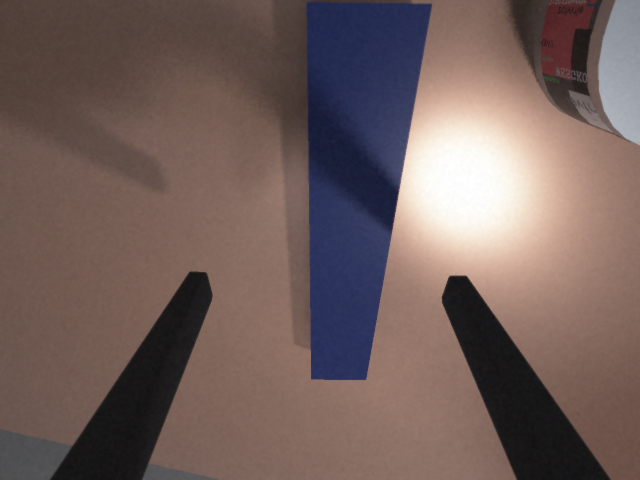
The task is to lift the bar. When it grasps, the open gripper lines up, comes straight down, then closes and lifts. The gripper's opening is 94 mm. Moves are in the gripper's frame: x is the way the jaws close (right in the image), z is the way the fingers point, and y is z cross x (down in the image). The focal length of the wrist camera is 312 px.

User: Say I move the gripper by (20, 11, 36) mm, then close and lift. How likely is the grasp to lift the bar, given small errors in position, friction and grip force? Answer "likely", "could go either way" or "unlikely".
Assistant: likely

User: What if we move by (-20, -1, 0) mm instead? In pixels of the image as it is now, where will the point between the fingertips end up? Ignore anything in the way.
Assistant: (276, 283)

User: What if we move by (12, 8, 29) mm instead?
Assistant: (350, 256)
